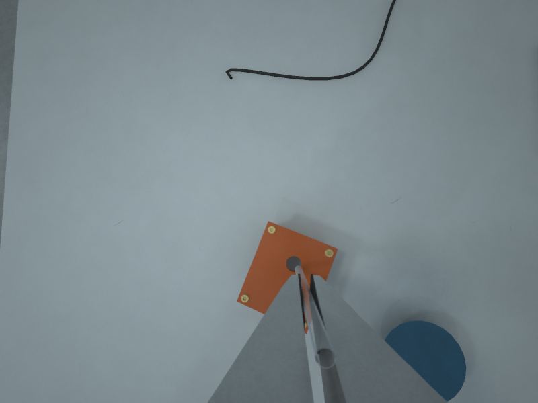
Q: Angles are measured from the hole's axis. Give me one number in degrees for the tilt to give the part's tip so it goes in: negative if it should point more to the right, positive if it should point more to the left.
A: -2.4°

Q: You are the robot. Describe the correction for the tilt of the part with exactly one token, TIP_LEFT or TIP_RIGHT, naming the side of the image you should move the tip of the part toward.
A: TIP_RIGHT

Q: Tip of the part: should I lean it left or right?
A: Right.

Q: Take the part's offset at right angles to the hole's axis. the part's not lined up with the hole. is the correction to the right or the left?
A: to the left

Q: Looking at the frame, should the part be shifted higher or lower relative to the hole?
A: Higher
